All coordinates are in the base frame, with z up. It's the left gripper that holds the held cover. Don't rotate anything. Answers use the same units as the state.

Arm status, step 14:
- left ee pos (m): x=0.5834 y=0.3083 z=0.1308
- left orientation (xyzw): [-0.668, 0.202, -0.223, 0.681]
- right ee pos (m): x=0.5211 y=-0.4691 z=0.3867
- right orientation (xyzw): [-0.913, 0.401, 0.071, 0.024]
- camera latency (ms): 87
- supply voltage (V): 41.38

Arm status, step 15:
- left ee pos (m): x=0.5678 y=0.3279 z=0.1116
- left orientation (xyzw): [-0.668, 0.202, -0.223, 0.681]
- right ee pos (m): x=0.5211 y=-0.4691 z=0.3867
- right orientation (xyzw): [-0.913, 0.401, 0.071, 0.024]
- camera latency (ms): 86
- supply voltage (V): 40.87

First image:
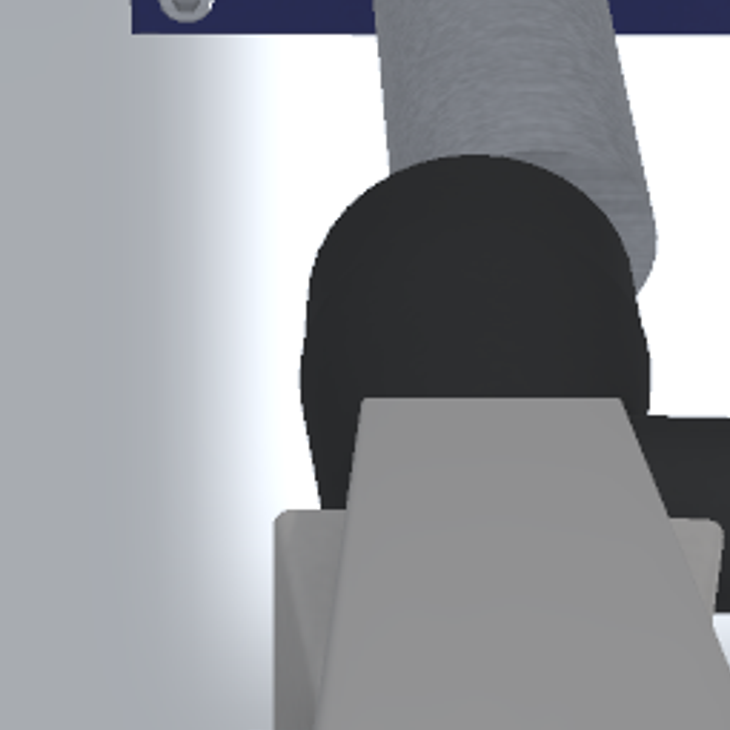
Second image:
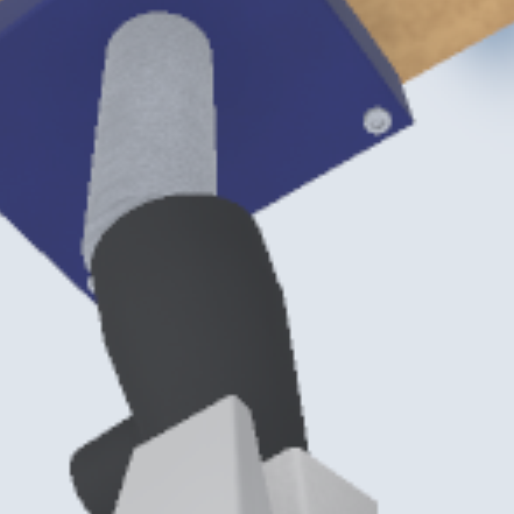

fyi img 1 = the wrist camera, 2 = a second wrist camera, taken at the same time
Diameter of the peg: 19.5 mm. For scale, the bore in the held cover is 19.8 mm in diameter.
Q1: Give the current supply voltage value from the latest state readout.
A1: 40.87 V
